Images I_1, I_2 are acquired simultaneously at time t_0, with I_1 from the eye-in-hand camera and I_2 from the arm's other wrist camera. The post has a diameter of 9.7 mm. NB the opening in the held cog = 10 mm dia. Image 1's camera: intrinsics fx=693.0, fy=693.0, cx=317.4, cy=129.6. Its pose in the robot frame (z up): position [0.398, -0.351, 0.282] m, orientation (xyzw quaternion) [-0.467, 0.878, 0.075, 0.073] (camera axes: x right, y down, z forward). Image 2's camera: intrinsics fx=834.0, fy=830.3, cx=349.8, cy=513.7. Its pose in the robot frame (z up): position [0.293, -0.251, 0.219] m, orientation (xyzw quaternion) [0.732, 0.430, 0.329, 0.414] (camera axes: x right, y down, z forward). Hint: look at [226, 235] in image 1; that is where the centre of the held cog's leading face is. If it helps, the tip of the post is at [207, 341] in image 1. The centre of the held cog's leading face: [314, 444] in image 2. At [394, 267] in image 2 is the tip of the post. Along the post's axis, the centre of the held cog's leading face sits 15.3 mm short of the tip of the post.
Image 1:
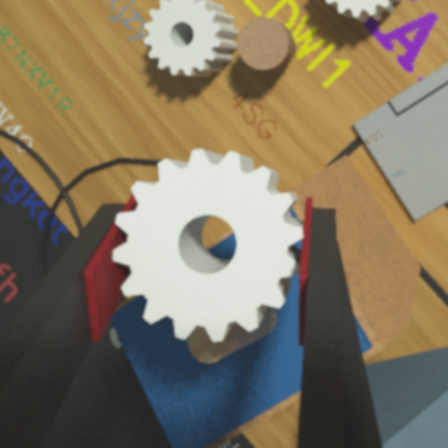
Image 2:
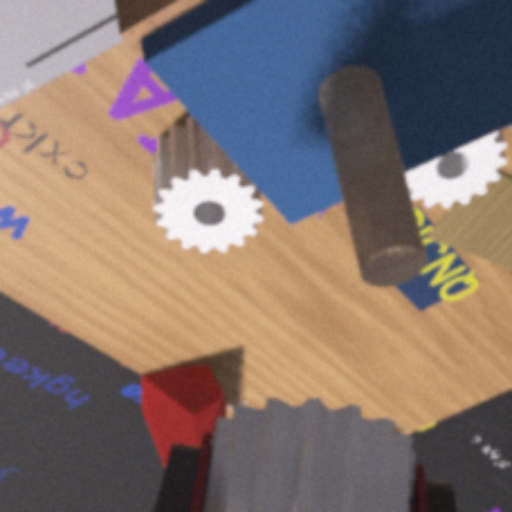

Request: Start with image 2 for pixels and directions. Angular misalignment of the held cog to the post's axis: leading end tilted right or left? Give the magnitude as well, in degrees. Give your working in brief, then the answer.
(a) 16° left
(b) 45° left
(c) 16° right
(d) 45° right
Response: Leading end at [314, 444]
10 mm back along its center line: [308, 502]
If it were straight, that would be at [326, 502]
The difference has a component of 17.3 px left
At about 6.36 px/mm, that's 17.3 / 6.36 = 2.7 mm
Its rear end leans asin(2.7 / 10) = 16° that way, so its leading end points right
Answer: c
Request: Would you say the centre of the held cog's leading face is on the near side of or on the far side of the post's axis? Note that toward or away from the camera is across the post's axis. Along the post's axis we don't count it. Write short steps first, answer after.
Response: Image 2: leading end at [314, 444], post at [394, 267]
Image 1: leading end at [226, 235], post at [207, 341]
Let g be the gap along the axis, d the offset away from image 2's camera, and s the offset to the right in image 2
s ≈ -17.5 mm
In image 2 it looks 23.1 mm out along the axis: 0.85 g + 0.52 d + 0.04 s = 23.1
In image 1 it looks -17.5 mm across the axis (down is positive): -0.99 d - 0.17 s = -17.5
Solving: g = 15.3 mm, d = 20.7 mm
Answer: far side
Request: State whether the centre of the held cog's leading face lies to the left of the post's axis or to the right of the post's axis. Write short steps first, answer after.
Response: Leading end at [314, 444], post at [394, 267]
Gap along the axis ≈ 15.3 mm
Pushed straight on, it lands at [297, 360]
Its miss has a component of 114.0 px left
Scale that way ≈ 6.53 px/mm
Offset = 114.0 / 6.53 = 17.5 mm
Answer: left
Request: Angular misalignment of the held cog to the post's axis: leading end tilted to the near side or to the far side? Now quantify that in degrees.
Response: far side, 5°
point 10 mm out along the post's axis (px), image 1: [185, 350]
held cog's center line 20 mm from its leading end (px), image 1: [210, 242]
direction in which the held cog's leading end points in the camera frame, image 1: [0.01, 0.08, 1.00]
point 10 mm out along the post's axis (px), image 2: [409, 329]
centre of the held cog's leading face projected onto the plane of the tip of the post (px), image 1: [255, 231]
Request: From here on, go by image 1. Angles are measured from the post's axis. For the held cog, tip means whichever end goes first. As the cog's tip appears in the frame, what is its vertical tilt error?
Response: Tip tilted up
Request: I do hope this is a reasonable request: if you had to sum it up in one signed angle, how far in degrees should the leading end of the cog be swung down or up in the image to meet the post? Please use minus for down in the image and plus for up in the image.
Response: -5°
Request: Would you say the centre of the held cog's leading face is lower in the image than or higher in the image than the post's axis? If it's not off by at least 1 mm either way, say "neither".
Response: higher
